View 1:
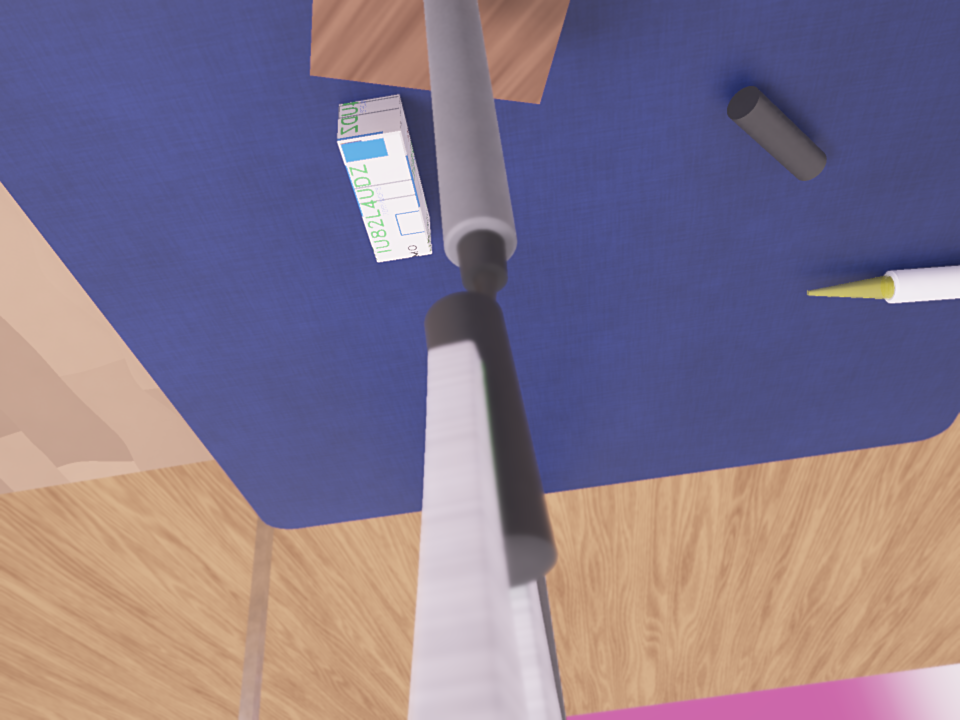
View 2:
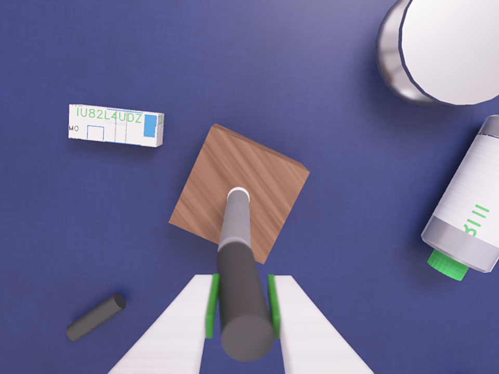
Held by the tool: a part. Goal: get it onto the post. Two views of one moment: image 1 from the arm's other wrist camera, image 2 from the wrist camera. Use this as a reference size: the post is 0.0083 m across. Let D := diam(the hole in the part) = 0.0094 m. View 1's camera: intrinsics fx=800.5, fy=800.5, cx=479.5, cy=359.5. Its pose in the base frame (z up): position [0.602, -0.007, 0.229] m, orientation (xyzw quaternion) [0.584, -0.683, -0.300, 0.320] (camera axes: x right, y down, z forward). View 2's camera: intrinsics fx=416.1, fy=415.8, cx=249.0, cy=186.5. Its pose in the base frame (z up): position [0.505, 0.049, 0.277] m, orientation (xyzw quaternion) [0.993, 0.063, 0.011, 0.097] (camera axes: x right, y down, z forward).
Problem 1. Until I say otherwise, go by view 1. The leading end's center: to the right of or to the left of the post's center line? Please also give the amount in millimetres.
Left, 4 mm
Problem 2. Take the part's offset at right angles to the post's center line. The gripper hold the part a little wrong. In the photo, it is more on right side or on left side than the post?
Left side
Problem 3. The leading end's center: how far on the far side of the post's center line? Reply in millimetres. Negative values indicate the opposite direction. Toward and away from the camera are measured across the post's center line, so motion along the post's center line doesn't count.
0
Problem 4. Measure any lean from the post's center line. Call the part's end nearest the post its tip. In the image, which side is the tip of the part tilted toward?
Left
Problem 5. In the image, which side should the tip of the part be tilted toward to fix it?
Right
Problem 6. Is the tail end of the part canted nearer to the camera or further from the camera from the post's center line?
Nearer
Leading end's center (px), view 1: (463, 320)
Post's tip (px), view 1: (487, 302)
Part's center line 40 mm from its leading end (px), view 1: (502, 541)
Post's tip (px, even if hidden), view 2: (233, 266)
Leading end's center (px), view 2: (235, 258)
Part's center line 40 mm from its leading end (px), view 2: (246, 330)
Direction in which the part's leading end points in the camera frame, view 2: [-0.10, -0.26, 0.96]
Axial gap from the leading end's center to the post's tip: 3 mm
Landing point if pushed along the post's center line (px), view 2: (235, 255)
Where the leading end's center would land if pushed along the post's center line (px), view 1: (462, 305)
